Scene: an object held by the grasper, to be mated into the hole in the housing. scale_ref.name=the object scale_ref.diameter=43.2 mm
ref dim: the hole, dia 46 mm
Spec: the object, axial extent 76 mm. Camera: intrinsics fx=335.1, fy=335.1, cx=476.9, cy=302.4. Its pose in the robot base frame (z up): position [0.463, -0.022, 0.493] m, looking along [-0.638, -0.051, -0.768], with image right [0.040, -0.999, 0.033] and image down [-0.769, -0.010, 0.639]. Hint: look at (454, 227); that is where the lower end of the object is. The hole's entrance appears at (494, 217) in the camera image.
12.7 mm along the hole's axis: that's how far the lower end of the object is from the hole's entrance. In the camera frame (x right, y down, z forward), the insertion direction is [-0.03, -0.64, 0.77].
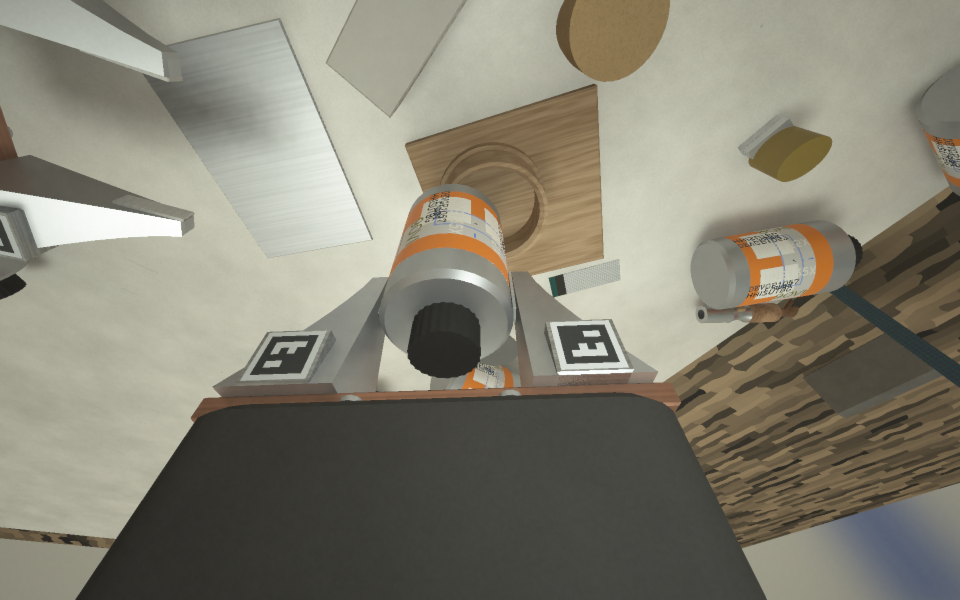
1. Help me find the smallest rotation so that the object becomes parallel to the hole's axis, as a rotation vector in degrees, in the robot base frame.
[1, 2, 0]

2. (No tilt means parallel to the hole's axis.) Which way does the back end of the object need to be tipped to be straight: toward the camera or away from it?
The back end needs to be tipped toward the camera.

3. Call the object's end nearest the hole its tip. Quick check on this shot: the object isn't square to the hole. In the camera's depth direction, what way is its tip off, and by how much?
Toward the camera, 2°

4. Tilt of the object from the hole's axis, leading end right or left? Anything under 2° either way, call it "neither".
neither

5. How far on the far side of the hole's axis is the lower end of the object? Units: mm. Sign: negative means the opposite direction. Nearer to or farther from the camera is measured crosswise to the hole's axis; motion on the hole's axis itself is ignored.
-2.3

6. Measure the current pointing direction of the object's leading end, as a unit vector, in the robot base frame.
[0.03, -0.02, -1.00]

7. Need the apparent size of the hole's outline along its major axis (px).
93 px

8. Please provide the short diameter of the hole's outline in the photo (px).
85 px

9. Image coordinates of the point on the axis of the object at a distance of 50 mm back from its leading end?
(448, 297)

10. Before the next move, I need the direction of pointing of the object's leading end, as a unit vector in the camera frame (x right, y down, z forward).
[-0.01, -0.66, 0.75]

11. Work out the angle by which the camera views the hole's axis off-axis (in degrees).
26°

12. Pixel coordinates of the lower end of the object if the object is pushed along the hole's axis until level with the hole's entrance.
(455, 215)

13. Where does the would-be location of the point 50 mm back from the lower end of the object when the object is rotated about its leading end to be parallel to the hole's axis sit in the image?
(451, 294)

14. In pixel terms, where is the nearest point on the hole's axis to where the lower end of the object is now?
(496, 229)
